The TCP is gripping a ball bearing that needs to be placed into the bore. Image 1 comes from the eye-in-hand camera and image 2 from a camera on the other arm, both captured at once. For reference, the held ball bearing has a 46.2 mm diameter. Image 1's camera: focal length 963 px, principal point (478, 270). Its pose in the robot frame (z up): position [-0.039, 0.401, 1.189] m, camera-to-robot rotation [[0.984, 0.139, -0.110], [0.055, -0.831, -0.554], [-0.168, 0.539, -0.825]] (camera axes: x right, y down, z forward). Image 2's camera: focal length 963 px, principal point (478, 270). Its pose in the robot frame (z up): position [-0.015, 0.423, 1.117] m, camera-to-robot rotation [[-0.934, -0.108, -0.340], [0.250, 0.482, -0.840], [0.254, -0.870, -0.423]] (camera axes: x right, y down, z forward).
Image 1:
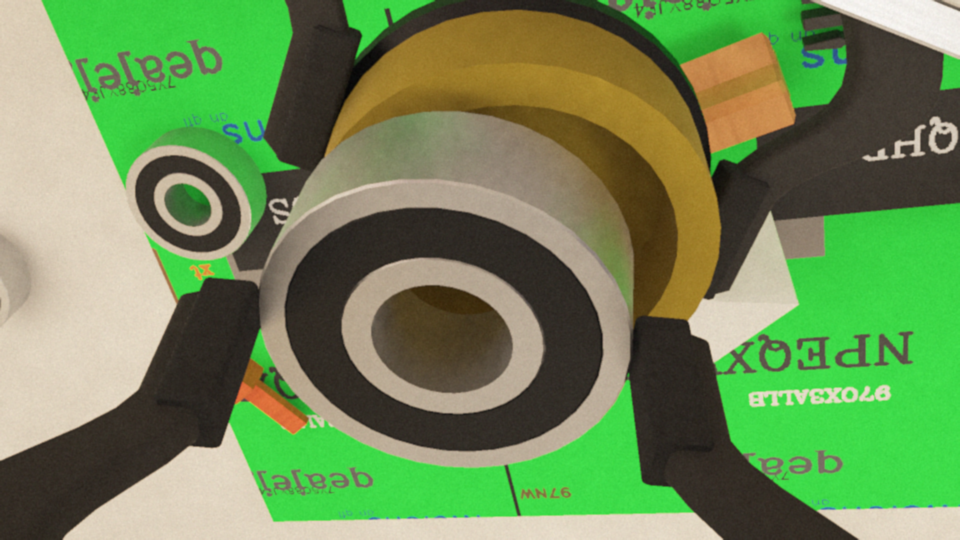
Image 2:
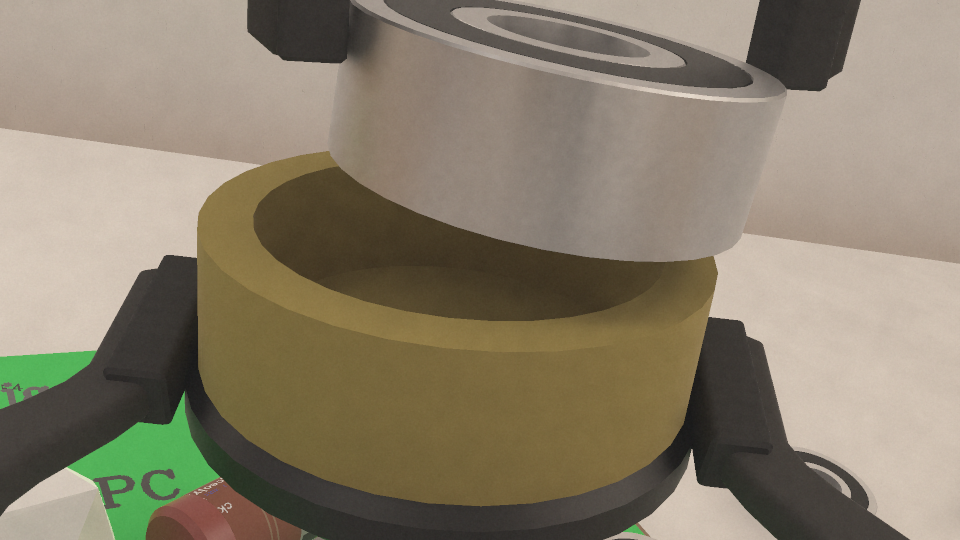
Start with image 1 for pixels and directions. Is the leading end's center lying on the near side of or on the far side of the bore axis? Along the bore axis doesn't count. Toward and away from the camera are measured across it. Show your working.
Image 1: leading end at (460, 264), bore at (512, 251)
Image 2: leading end at (535, 175), bore at (461, 226)
Let g be the gap along the axis, d the offset away from image 1's camera, and s the offset to the right in image 1
s ≈ -7.1 mm
In image 1 it looks 1.8 mm out along the axis: 0.59 g + 0.8 d + 0.04 s = 1.8
In image 2 it looks 6.5 mm out along the axis: 0.93 g + 0.35 d - 0.11 s = 6.5
Solving: g = 7.2 mm, d = -2.7 mm
Answer: near side
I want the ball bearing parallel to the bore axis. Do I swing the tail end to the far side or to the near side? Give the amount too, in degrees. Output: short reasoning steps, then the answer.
Leading end at (460, 264)
10 mm back along its center line: (448, 311)
If it were straight, that would be at (456, 312)
The difference has a component of 0.4 px to the far side
At about 6.05 px/mm, that's 0.4 / 6.05 = 0.1 mm
Its tail end leans asin(0.1 / 10) = 1° that way, so its leading end points to the near side
Answer: near side, 1°
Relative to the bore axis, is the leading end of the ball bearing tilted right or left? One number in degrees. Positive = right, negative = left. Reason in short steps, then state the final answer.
Leading end at (460, 264)
10 mm back along its center line: (448, 311)
If it were straight, that would be at (456, 312)
The difference has a component of 7.4 px left
At about 7.9 px/mm, that's 7.4 / 7.9 = 0.9 mm
Its tail end leans asin(0.9 / 10) = 5° that way, so its leading end points right
Answer: 5
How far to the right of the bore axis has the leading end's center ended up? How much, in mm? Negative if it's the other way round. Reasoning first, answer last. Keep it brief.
Leading end at (460, 264), bore at (512, 251)
Gap along the axis ≈ 7.1 mm
Pushed straight in, it lands at (463, 234)
Its miss has a component of 50.4 px left
Scale that way ≈ 7.07 px/mm
Offset = 50.4 / 7.07 = 7.1 mm
Answer: -7.1
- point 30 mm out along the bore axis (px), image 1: (509, 403)
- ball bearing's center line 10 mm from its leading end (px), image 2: (556, 88)
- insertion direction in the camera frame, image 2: [-0.11, 0.91, 0.41]
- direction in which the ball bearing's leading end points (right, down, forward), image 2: [-0.20, 0.91, 0.37]
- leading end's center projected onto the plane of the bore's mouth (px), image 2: (527, 234)
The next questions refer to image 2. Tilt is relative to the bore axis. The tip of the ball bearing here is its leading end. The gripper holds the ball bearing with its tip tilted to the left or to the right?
The tip is tilted to the left.
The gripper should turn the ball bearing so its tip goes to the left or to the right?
So the tip goes to the right.
